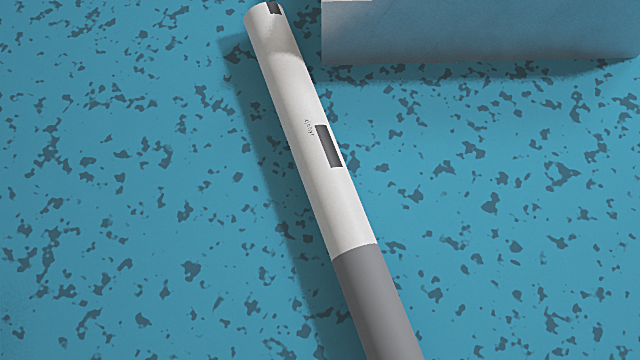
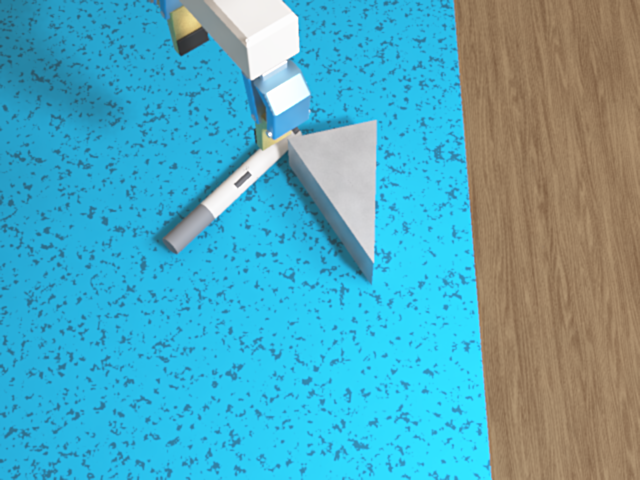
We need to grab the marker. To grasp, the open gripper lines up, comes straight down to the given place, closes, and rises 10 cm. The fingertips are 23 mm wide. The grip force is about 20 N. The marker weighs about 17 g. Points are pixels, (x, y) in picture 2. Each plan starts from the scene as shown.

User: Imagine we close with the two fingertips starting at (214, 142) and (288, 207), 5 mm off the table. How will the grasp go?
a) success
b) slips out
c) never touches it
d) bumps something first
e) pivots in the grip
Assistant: a

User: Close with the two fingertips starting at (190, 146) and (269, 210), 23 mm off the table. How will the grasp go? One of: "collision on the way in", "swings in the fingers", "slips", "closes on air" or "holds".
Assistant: closes on air

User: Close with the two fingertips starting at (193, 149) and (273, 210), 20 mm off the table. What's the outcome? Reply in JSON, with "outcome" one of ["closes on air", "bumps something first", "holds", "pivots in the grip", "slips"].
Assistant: {"outcome": "closes on air"}

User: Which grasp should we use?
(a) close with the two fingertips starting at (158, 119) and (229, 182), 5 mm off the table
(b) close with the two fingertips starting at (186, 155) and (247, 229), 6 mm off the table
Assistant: (b)

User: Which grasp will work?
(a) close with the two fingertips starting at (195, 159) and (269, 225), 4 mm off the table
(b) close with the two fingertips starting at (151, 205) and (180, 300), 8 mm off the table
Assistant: (a)

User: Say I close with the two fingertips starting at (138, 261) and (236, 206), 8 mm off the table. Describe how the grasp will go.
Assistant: A finger hits the marker on the way in.

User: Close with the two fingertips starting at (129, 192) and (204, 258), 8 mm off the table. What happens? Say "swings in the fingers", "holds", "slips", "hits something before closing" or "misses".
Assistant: holds
